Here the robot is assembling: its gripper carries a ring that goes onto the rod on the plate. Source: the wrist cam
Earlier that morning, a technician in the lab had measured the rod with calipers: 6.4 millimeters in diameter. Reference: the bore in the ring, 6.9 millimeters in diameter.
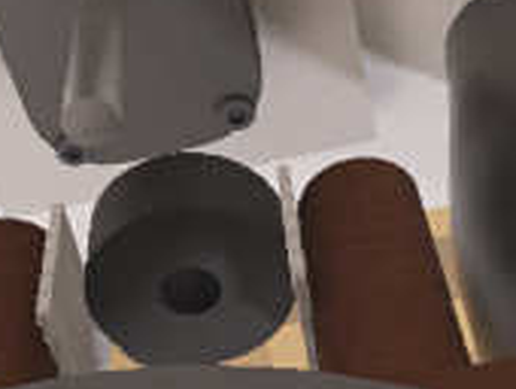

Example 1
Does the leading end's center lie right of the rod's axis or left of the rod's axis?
right
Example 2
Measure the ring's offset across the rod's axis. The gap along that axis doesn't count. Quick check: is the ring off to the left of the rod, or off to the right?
It's off to the right.
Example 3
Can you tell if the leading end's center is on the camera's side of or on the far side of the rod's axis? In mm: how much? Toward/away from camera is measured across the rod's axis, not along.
14.5 mm to the far side
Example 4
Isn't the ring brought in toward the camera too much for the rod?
No
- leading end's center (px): [189, 232]
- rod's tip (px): [90, 122]
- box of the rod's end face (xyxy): [60, 97, 120, 147]
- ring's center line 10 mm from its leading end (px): [190, 290]
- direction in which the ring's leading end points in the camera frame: [-0.01, -0.59, 0.81]
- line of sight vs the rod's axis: 33.5°
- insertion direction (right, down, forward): [-0.01, -0.59, 0.81]
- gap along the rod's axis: 0.2 mm
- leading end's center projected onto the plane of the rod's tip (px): [189, 231]
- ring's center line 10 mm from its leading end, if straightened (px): [190, 290]
